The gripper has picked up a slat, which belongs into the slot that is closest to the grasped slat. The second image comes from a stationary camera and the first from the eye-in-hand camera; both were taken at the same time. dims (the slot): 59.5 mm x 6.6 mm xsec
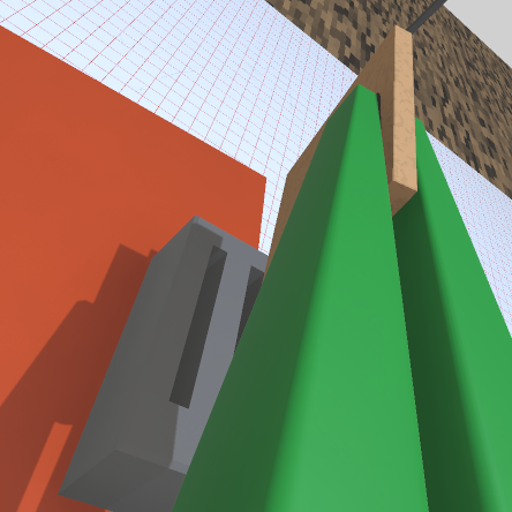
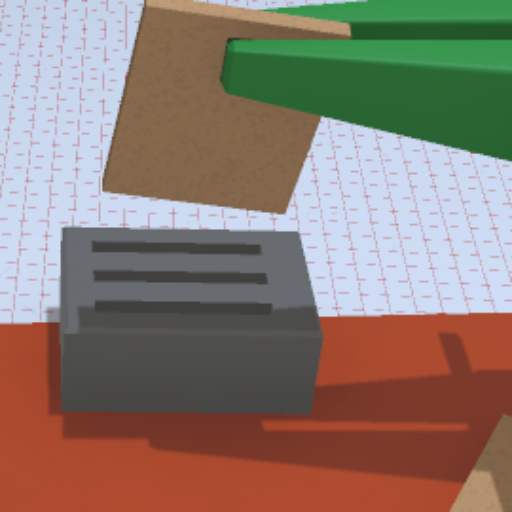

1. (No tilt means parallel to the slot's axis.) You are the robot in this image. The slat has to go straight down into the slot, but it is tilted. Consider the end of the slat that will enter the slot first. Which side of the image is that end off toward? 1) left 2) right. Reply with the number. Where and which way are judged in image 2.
1

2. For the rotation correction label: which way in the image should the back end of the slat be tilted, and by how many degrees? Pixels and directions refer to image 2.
Left, 8.7°

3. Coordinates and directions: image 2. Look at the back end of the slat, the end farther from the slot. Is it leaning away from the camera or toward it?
Toward it

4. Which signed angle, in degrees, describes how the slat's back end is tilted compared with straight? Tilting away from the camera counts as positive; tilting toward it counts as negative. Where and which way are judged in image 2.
-10.8°

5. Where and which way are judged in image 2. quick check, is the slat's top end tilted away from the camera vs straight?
no
